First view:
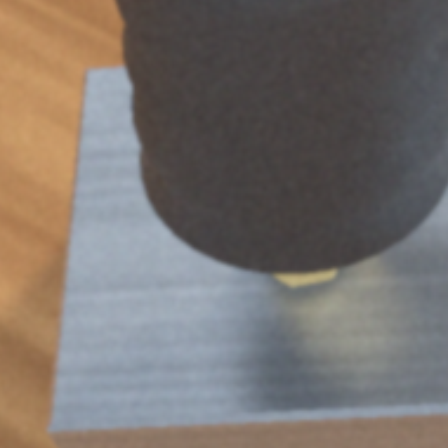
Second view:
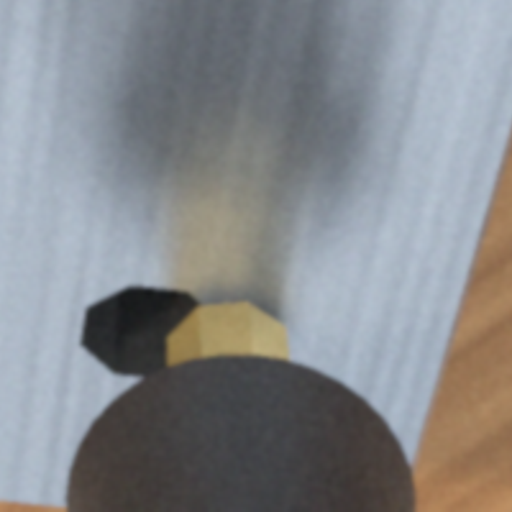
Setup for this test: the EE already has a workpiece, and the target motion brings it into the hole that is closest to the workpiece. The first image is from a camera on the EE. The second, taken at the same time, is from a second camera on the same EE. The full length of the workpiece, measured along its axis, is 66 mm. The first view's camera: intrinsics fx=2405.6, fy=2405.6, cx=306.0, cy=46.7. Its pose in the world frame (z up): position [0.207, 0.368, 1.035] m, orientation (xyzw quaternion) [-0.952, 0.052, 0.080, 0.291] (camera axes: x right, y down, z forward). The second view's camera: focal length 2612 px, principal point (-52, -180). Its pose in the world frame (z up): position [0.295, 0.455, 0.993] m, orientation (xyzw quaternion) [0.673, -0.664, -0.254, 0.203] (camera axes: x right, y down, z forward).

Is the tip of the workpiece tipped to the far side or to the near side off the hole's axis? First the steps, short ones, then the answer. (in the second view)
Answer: If it were straight, the workpiece would be seen about 49° from end-on
It's seen about 40° from end-on
Its tail end leans 49 - 40 = 9° to the near side, so its tip points to the far side
Answer: far side
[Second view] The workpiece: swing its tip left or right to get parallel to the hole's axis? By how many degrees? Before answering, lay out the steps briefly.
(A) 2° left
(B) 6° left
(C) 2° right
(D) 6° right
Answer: Tip at (228, 348)
10 mm back along its center line: (238, 476)
If it were straight, that would be at (231, 498)
The difference has a component of 6.8 px right
At about 19.71 px/mm, that's 6.8 / 19.71 = 0.3 mm
Its tail end leans asin(0.3 / 10) = 2° that way, so its tip points left
Answer: C
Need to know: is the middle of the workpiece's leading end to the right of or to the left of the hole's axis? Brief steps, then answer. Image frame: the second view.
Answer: Tip at (228, 348), hole at (150, 333)
Gap along the axis ≈ 0.9 mm
Pushed straight in, it lands at (228, 335)
Its miss has a component of 78.4 px right
Scale that way ≈ 18.39 px/mm
Offset = 78.4 / 18.39 = 4.3 mm
Answer: right
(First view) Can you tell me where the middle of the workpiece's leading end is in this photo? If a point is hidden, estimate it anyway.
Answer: (301, 242)
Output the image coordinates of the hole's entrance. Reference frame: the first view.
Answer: (298, 195)
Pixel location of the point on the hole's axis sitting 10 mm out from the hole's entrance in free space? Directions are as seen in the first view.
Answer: (270, 118)
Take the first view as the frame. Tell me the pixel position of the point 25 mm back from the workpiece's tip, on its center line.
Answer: (294, 39)
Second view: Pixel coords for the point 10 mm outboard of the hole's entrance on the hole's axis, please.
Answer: (147, 481)
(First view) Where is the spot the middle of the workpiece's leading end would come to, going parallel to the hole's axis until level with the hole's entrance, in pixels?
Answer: (304, 249)
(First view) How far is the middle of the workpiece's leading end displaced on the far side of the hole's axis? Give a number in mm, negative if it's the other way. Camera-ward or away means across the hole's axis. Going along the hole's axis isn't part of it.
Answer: -4.2
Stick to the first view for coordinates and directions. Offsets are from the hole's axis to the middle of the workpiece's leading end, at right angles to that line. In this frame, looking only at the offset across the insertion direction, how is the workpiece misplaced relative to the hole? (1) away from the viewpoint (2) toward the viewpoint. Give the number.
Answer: 2
